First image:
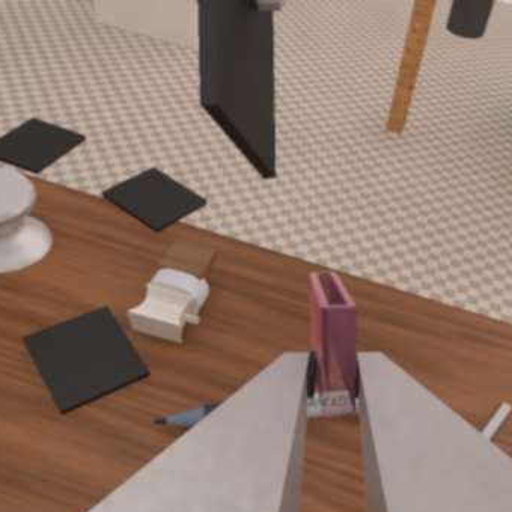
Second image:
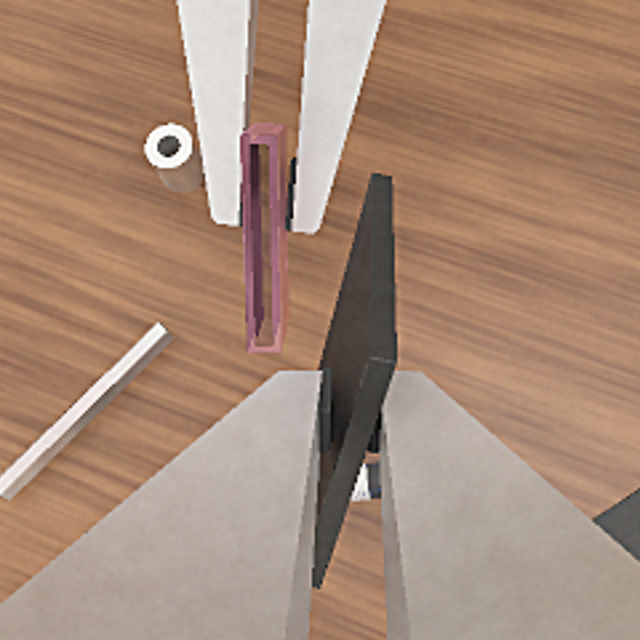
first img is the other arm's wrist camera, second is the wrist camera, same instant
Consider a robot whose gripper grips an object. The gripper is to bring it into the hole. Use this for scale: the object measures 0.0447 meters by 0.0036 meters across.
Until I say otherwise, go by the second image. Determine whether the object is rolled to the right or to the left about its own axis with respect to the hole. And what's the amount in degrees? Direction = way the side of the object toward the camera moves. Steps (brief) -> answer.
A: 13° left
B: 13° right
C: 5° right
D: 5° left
Across its leading end, its midline runs from (342, 280) to (361, 284)
Matched to the hole, that would run from (341, 282) to (361, 282)
So it's rolled about 13° to the right
Final answer: B

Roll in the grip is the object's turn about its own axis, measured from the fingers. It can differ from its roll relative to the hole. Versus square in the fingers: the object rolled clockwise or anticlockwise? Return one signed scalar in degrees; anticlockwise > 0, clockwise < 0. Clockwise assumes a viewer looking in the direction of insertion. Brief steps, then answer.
Across its leading end, its midline runs from (342, 280) to (361, 284)
Square in the fingers, that would run from (341, 282) to (361, 283)
So it's rolled about 13° clockwise
Final answer: -13

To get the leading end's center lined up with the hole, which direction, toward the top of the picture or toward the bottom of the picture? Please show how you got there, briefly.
Leading end at (351, 282), hole at (261, 248)
Gap along the axis ≈ 33.4 mm
Pushed straight in, it lands at (351, 244)
Its miss has a component of 4.8 px toward the top of the picture
Scale that way ≈ 4.48 px/mm
Offset = 4.8 / 4.48 = 1.1 mm
Final answer: Down

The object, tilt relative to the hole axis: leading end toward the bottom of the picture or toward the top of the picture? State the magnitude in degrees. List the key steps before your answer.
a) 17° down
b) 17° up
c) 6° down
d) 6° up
Leading end at (351, 282)
50 mm back along its center line: (342, 469)
If it were straight, that would be at (350, 378)
The difference has a component of 96.9 px toward the bottom of the picture
At about 6.7 px/mm, that's 96.9 / 6.7 = 14.5 mm
Its tail end leans asin(14.5 / 50) = 17° that way, so its leading end points toward the top of the picture
Final answer: b

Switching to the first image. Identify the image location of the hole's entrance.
(329, 286)

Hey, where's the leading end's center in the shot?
(244, 148)

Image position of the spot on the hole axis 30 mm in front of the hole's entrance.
(328, 164)

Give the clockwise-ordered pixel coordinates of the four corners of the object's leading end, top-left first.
(199, 105), (217, 104), (276, 178), (263, 179)

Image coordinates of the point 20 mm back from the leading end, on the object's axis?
(243, 62)

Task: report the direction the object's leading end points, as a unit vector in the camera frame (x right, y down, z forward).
[0.01, 1.00, 0.04]

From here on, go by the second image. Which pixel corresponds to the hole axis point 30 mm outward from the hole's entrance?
(246, 283)

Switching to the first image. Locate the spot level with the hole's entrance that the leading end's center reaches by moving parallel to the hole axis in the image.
(252, 289)

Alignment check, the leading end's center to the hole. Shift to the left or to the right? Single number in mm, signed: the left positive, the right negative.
-19.9

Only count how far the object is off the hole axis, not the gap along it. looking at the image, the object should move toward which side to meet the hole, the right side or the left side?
the right side
